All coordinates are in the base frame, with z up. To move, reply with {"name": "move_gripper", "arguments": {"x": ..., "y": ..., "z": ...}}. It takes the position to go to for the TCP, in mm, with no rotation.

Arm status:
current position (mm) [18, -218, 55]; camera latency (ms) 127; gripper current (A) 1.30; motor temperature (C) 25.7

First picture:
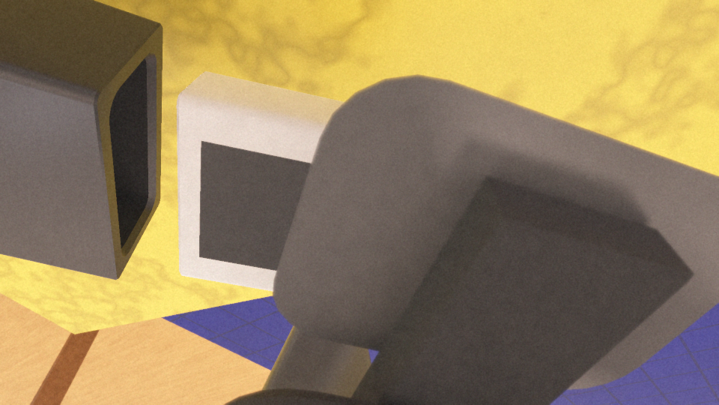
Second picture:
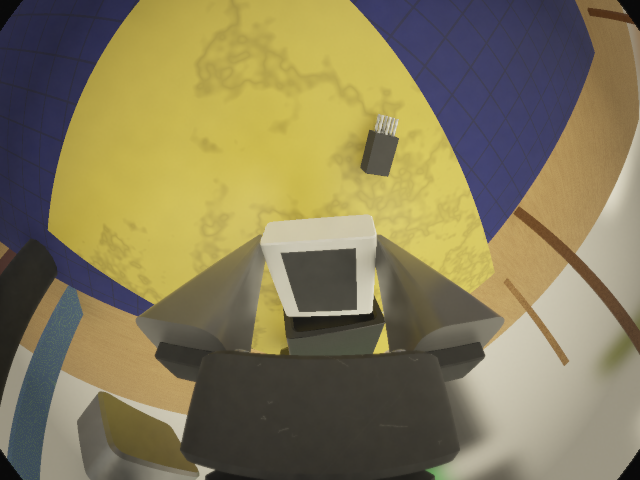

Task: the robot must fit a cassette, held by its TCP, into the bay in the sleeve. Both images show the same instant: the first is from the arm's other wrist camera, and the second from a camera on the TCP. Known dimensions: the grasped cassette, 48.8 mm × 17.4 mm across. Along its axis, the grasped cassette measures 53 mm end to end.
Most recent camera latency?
127 ms

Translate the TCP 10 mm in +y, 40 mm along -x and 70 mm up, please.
{"name": "move_gripper", "arguments": {"x": -22, "y": -208, "z": 125}}
